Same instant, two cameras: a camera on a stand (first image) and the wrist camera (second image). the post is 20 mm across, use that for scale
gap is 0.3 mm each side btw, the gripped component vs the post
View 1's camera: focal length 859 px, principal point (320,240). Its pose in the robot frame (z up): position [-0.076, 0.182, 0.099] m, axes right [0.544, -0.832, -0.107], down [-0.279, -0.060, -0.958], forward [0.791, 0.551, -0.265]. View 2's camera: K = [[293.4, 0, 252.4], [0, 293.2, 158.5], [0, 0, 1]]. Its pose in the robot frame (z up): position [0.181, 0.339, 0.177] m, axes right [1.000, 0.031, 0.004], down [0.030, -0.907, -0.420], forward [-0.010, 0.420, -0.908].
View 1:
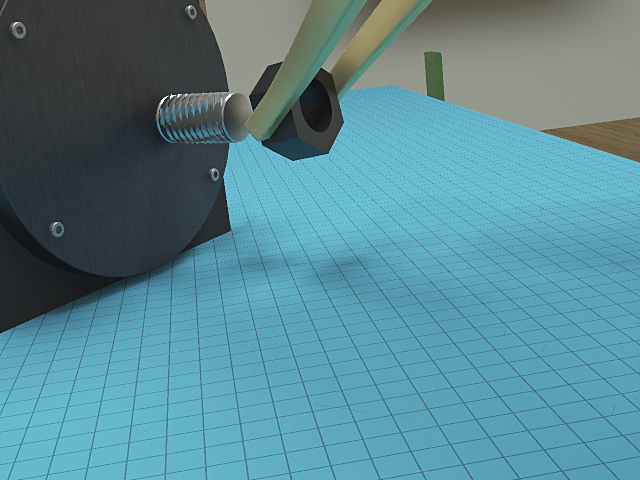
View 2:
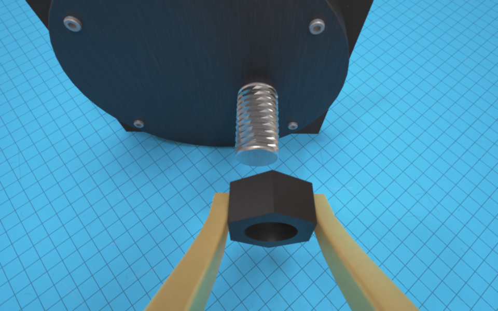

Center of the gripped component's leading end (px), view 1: (279,114)
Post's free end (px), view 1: (238,117)
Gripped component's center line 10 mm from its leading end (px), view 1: (300,108)
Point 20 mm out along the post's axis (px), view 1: (280,116)
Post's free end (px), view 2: (257,158)
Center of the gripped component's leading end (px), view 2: (269,193)
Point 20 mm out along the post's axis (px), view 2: (256,202)
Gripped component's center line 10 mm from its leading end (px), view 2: (270,215)
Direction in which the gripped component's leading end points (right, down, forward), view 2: [0.01, -0.82, 0.57]
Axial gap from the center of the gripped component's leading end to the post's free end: 15.9 mm
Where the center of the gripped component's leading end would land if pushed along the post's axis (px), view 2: (269,158)
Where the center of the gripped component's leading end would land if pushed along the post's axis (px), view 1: (246,115)
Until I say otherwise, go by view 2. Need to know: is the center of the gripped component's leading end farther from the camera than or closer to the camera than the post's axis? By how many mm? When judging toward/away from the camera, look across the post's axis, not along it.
0.2 mm farther
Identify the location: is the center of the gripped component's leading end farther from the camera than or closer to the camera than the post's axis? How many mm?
0.2 mm farther
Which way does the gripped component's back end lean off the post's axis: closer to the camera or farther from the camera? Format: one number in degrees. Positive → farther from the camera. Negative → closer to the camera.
-9.8
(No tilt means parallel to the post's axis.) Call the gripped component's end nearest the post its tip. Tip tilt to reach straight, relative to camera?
9.8° toward the camera.
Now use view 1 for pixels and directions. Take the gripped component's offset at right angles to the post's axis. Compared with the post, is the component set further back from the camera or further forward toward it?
Further back
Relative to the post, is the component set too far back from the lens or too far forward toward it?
Too far back from the lens, 5.3 mm.
